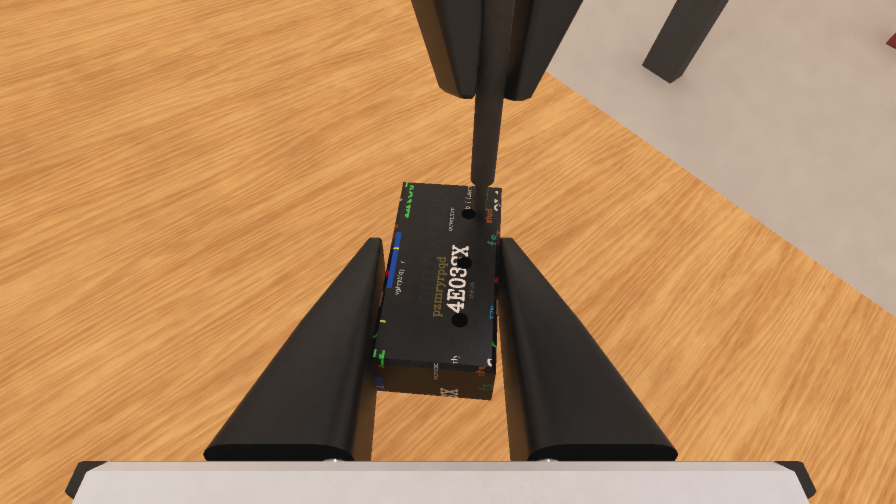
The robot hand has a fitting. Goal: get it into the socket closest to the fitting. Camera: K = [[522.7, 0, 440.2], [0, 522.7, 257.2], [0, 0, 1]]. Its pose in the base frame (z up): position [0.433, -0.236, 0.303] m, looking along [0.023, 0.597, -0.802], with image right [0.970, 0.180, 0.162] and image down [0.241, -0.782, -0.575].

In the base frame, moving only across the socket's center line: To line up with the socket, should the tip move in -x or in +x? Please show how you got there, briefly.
Move right ≈ -3.0 mm, along [0.98, 0.10, 0.17]
Move away from the camera ≈ -2.0 mm, along [-0.10, 1.00, -0.02]
x: -3.0 × 0.98 + -2.0 × -0.1 = -2.7 mm
Final answer: -x
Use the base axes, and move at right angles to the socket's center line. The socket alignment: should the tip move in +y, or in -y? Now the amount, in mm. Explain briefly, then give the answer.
Move right ≈ -3.0 mm, along [0.98, 0.10, 0.17]
Move away from the camera ≈ -2.0 mm, along [-0.10, 1.00, -0.02]
y: -3.0 × 0.1 + -2.0 × 1.0 = -2.3 mm
Final answer: -y, 2.3 mm
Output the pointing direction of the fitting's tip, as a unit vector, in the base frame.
[0.17, 0.00, -0.99]
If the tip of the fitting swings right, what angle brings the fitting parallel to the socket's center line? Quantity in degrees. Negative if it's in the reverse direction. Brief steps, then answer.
Tip at x=480, y=204
50 mm back along its center line: x=495, y=27
If it were straight, that would be at x=493, y=27
The difference has a component of 2.6 px right
At about 5.16 px/mm, that's 2.6 / 5.16 = 0.5 mm
Its back end leans asin(0.5 / 50) = 1° that way, so its tip points left
Final answer: 1
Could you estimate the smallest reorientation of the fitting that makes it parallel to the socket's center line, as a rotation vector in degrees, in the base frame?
[0, -1, 0]
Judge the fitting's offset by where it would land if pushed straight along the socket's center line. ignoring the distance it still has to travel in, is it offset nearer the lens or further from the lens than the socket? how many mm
further from the lens, 2.0 mm
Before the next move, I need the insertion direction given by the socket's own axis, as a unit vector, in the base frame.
[0.17, 0.00, -0.98]
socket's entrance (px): x=468, y=213
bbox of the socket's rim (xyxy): [461, 208, 475, 219]
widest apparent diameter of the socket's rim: 14 px
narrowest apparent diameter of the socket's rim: 11 px
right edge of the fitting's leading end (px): x=486, y=205
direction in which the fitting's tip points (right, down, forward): [0.00, 0.61, 0.79]
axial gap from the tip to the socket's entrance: 1.7 mm
